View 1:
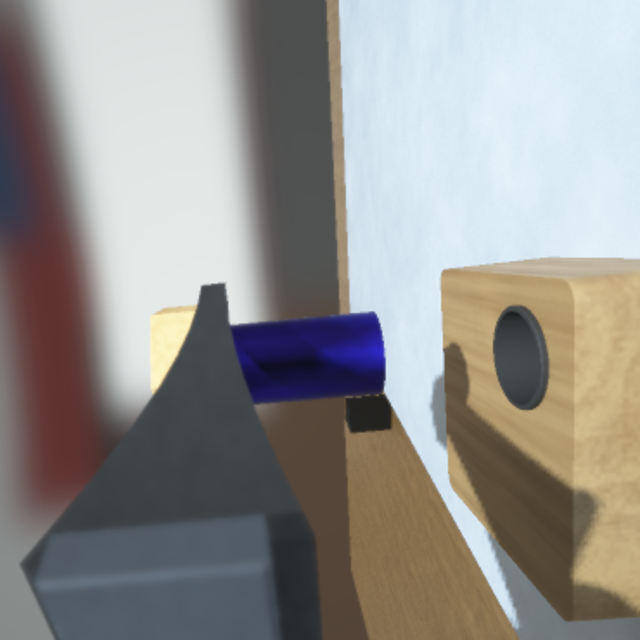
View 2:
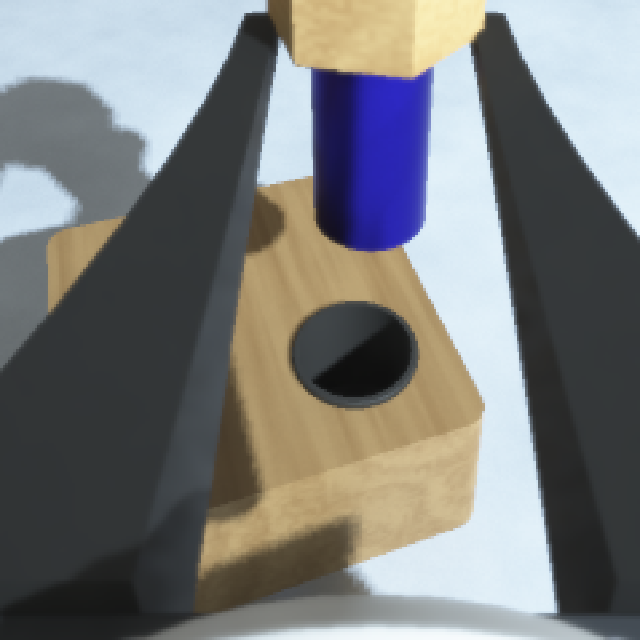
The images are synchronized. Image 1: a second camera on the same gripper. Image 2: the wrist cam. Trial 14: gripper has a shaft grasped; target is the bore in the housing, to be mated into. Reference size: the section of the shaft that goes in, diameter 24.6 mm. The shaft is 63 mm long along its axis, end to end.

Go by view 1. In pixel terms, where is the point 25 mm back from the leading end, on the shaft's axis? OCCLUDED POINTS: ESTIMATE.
(291, 360)

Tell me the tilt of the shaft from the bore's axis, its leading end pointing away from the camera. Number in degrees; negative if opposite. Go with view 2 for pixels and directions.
-1

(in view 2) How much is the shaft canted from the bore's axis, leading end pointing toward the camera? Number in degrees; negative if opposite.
1

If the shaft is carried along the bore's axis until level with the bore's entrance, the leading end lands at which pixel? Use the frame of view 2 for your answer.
(369, 331)

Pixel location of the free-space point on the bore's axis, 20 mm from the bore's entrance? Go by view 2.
(354, 288)

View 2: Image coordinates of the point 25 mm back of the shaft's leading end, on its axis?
(371, 118)

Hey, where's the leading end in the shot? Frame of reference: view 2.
(370, 212)

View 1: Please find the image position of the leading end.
(376, 353)

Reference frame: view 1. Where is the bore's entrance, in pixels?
(515, 358)

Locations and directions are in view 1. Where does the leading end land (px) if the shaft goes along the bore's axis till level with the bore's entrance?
(508, 339)

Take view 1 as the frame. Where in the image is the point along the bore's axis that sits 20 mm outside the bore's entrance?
(443, 365)

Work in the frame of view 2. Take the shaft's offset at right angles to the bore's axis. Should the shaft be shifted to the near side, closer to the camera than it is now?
Yes

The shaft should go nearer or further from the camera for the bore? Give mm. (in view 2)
Nearer, 5.1 mm.

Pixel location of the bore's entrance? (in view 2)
(355, 348)

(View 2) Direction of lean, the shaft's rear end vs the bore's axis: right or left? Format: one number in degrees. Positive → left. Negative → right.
-1
